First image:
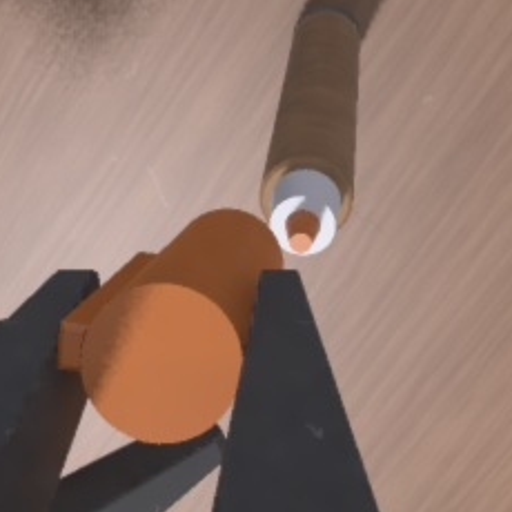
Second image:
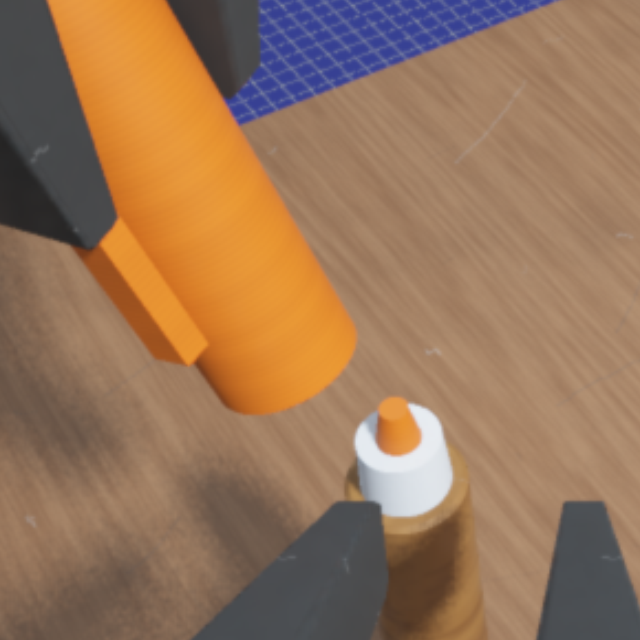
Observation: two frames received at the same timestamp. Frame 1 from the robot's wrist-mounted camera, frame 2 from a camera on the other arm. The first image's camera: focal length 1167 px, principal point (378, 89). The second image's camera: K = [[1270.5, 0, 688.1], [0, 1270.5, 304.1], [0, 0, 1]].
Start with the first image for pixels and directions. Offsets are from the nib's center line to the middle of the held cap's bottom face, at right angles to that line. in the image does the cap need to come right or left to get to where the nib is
right
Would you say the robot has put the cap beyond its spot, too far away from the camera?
No
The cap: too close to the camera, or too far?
Too close
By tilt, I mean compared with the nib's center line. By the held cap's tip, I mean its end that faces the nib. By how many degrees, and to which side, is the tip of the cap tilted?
3° to the right
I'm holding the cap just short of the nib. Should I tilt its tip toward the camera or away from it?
Toward the camera.
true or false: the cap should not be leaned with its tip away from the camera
true
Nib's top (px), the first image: (300, 243)
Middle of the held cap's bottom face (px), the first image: (227, 263)
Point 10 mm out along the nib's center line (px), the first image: (295, 283)
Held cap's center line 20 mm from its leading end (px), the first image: (202, 302)
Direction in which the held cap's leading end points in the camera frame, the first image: [0.00, -0.04, 1.00]
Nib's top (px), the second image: (393, 408)
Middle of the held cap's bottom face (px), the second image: (288, 362)
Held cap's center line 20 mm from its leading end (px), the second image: (174, 185)
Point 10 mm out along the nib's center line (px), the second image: (381, 343)
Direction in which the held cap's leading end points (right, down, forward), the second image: [0.24, 0.72, 0.65]
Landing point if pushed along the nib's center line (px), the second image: (312, 452)
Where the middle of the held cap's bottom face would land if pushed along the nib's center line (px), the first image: (240, 210)
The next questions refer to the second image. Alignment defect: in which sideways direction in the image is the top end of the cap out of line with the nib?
Left
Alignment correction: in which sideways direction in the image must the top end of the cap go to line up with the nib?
Right
